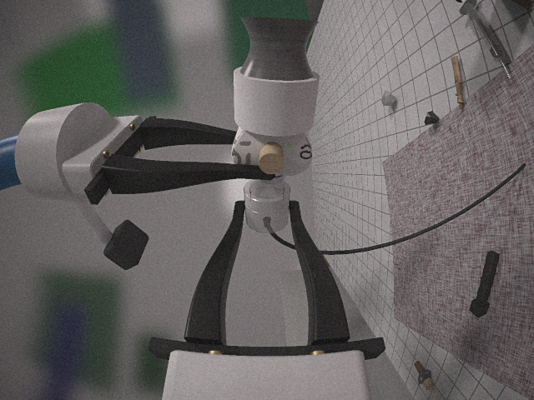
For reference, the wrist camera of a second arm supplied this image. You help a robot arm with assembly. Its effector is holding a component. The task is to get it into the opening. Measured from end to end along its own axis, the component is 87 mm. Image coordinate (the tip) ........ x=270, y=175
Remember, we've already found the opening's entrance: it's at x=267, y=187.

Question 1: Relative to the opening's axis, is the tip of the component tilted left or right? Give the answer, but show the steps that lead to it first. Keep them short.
Tip at x=270, y=175
50 mm back along its center line: x=275, y=93
If it were straight, that would be at x=271, y=91
The difference has a component of 4.0 px right
At about 2.02 px/mm, that's 4.0 / 2.02 = 2.0 mm
Its tail end leans asin(2.0 / 50) = 2° that way, so its tip points left
Final answer: Left
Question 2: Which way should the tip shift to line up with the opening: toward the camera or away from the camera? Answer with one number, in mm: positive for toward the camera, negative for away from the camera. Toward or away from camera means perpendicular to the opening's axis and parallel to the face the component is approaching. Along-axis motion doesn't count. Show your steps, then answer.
Tip at x=270, y=175, opening at x=267, y=187
Gap along the axis ≈ 4.7 mm
Pushed straight in, it lands at x=270, y=181
Its miss has a component of 5.8 px away from the camera
Scale that way ≈ 0.91 px/mm
Offset = 5.8 / 0.91 = 6.4 mm
Final answer: 6.4
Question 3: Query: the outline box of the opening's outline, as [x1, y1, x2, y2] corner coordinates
[249, 178, 284, 197]
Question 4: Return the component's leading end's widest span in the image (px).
29
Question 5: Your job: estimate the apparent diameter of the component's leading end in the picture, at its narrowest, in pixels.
17
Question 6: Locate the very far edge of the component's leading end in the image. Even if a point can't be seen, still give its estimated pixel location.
x=270, y=166
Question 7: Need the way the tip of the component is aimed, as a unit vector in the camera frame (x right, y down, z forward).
[-0.04, 0.74, 0.67]
